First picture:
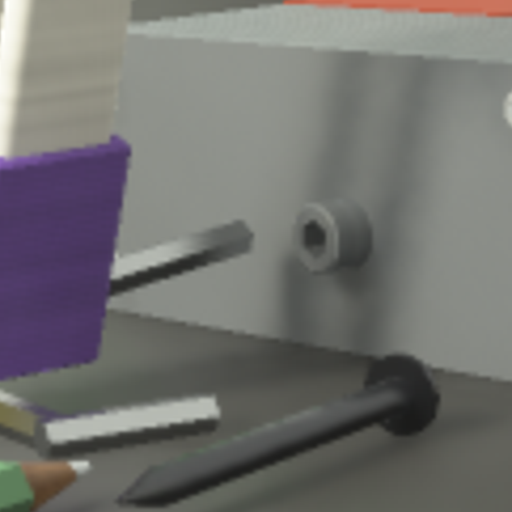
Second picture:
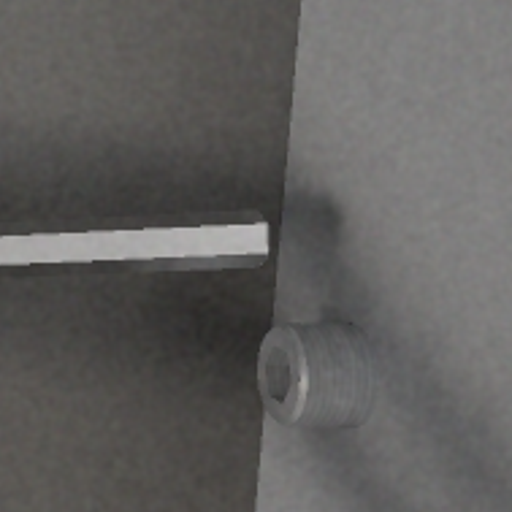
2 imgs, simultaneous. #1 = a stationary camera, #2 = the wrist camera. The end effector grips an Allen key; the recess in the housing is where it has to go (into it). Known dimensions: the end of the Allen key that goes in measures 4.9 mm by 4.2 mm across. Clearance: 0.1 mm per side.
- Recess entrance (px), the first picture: (314, 239)
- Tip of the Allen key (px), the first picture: (242, 235)
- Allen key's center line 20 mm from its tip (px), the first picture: (125, 273)
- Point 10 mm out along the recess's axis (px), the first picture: (252, 250)
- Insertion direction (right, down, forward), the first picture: [0.80, -0.13, 0.59]
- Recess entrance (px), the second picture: (278, 374)
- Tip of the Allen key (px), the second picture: (262, 238)
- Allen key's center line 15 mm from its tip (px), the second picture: (73, 246)
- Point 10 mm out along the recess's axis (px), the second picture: (155, 372)
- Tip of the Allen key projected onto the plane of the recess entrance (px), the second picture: (288, 238)
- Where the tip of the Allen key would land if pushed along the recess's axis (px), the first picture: (255, 233)
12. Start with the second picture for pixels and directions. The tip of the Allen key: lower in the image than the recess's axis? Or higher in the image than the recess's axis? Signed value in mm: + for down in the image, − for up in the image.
-12
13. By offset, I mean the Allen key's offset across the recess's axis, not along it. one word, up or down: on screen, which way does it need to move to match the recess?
down
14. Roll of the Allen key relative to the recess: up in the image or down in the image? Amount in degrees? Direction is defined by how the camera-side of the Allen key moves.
Down, 19 degrees
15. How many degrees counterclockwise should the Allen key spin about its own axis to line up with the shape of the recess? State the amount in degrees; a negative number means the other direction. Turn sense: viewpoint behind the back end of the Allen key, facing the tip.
+19
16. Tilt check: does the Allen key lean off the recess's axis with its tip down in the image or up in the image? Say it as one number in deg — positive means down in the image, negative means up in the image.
-3
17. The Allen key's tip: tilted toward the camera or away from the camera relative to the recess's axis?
Toward
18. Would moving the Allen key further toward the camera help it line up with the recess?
No
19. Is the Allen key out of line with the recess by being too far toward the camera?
Yes
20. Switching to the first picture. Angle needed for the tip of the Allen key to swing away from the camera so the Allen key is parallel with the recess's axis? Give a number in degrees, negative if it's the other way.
-3
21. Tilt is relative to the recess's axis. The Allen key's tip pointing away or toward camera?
away
